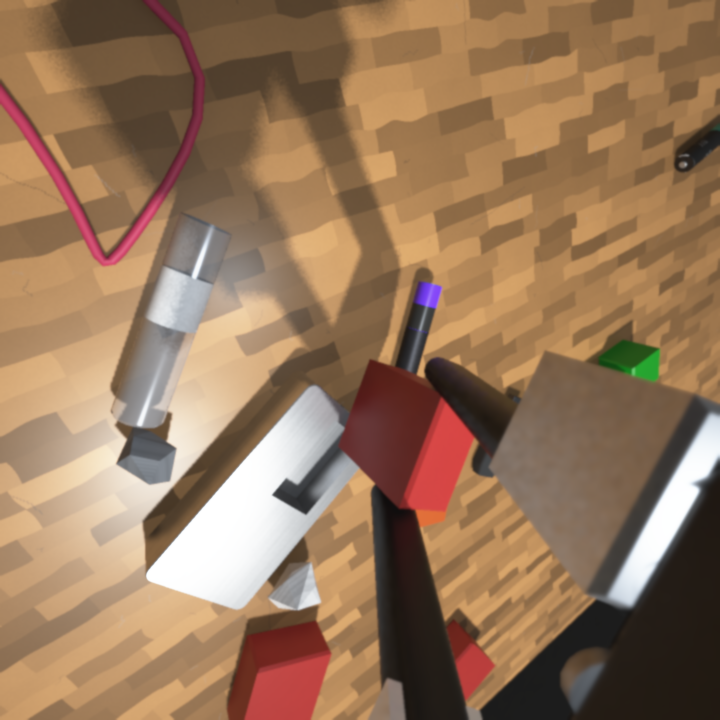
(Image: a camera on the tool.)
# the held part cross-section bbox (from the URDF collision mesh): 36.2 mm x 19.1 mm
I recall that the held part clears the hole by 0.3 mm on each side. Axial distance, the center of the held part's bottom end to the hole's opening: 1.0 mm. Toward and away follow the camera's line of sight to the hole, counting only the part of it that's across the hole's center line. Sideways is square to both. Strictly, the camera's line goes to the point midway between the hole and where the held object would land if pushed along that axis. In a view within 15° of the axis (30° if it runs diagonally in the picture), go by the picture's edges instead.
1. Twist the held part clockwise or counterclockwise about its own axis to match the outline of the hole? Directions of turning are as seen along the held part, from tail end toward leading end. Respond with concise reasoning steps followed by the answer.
Across its leading end, its midline runs from x=357, y=445 to x=386, y=366
Matched to the hole, that would run from x=345, y=439 to x=398, y=374
So it's rolled about 24° counterclockwise
Answer: clockwise
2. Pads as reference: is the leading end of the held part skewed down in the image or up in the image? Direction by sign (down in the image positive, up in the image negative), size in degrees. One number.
4
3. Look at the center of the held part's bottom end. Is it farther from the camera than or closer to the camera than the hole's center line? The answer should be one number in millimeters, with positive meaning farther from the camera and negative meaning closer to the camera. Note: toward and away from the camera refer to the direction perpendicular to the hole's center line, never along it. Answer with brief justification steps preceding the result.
Leading end at x=372, y=406, hole at x=320, y=468
Gap along the axis ≈ 1.0 mm
Pushed straight in, it lands at x=370, y=405
Its miss has a component of 7.9 px closer to the camera
Scale that way ≈ 1.98 px/mm
Offset = 7.9 / 1.98 = 4.0 mm
Answer: -4.0
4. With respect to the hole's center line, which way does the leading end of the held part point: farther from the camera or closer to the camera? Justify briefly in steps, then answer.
If it were straight, the held part would be seen about 38° from end-on
It's seen about 36° from end-on
Its tail end leans 38 - 36 = 2° closer to the camera, so its leading end points farther from the camera
Answer: farther
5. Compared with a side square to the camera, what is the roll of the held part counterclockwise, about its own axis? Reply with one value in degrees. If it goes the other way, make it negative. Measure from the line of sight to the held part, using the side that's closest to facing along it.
18
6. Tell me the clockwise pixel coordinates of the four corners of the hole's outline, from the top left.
x=335, y=420, x=365, y=444, x=306, y=515, x=271, y=495
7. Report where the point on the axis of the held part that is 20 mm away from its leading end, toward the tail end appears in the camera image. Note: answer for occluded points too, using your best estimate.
x=399, y=425
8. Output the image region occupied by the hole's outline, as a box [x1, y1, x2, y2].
[271, 420, 365, 515]
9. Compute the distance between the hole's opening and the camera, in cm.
16.4 cm
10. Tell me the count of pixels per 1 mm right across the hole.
2.6
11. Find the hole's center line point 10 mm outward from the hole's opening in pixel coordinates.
x=330, y=482
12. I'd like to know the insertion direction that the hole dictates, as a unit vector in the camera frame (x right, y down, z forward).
[-0.47, -0.28, 0.84]
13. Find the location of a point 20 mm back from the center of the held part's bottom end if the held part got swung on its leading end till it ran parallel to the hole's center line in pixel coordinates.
x=399, y=427
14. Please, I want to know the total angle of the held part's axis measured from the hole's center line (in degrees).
3
